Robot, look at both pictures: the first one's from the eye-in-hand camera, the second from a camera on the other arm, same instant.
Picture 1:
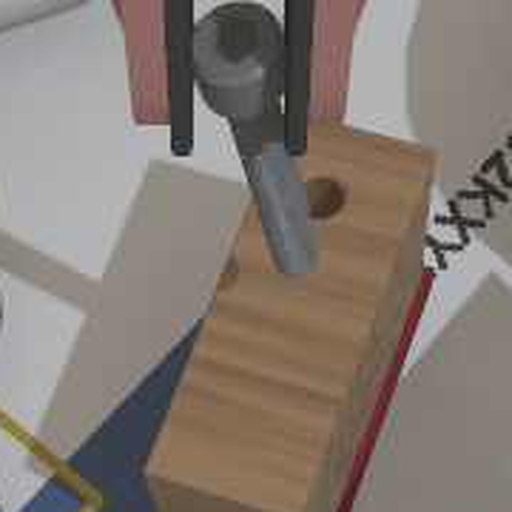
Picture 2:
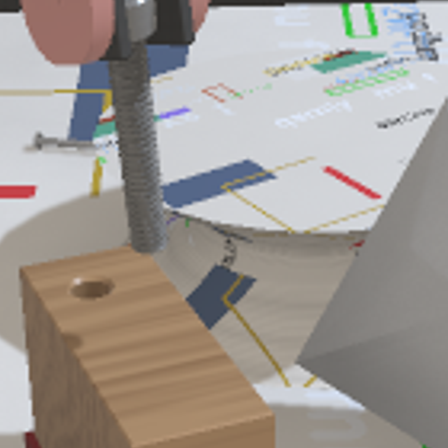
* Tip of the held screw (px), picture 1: (297,258)
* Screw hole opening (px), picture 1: (320,194)
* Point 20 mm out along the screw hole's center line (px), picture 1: (317,101)
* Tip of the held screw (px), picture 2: (149,244)
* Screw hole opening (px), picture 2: (90,287)
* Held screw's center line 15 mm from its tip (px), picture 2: (139,159)
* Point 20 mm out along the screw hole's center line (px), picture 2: (83,178)
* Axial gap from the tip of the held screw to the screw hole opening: 17 mm
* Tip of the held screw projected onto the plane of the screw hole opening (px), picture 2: (153,337)
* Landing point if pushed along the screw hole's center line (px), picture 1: (300,323)
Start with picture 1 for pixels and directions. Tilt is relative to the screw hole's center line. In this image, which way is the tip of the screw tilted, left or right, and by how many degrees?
Right, 7 degrees
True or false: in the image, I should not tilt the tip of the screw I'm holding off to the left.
False
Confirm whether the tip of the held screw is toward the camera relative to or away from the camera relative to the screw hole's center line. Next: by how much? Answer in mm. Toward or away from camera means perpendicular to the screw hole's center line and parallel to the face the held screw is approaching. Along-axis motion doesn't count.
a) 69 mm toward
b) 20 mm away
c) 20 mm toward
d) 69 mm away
c
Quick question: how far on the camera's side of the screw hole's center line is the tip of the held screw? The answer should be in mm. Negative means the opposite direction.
20
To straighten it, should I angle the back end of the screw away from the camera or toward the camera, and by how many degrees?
Away from the camera, 2 degrees
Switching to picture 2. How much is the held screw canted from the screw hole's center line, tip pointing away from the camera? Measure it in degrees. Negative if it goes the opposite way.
6
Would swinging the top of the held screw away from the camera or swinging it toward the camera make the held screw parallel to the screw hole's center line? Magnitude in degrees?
6 degrees away
